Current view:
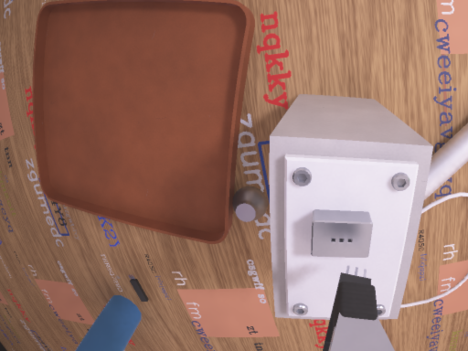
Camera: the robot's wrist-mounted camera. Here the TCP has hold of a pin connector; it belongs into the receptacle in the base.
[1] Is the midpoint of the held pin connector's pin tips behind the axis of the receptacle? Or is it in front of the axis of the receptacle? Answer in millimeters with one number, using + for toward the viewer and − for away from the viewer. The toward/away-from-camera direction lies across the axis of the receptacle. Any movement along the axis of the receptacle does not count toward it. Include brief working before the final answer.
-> Leading end at (356, 268), receptacle at (341, 240)
Gap along the axis ≈ 6.4 mm
Pushed straight in, it lands at (354, 256)
Its miss has a component of 17.1 px away from the viewer
Scale that way ≈ 2.64 px/mm
Offset = 17.1 / 2.64 = 6.5 mm
Answer: -6.5
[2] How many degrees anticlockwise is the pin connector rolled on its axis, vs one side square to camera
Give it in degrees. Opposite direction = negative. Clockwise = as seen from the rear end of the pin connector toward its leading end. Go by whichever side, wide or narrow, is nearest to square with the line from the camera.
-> -4
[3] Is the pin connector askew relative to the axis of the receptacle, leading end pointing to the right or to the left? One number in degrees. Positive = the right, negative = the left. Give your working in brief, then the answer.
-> Leading end at (356, 268)
10 mm back along its center line: (353, 287)
If it were straight, that would be at (360, 290)
The difference has a component of 6.1 px to the left
At about 3.7 px/mm, that's 6.1 / 3.7 = 1.6 mm
Its rear end leans asin(1.6 / 10) = 9° that way, so its leading end points to the right
Answer: 9
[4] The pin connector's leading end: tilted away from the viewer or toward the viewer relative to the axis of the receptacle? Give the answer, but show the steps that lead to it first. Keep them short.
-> If it were straight, the pin connector would be seen about 38° from end-on
It's seen about 32° from end-on
Its rear end leans 38 - 32 = 6° toward the viewer, so its leading end points away from the viewer
Answer: Away
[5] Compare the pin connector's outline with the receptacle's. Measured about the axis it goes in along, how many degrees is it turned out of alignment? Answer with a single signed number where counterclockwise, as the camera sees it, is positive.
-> -6 degrees
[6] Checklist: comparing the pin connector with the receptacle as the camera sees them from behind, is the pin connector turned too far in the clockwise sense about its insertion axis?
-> Yes
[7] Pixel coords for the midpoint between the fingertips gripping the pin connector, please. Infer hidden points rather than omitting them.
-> (348, 316)
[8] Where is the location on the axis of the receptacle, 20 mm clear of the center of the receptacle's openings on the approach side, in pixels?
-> (346, 282)
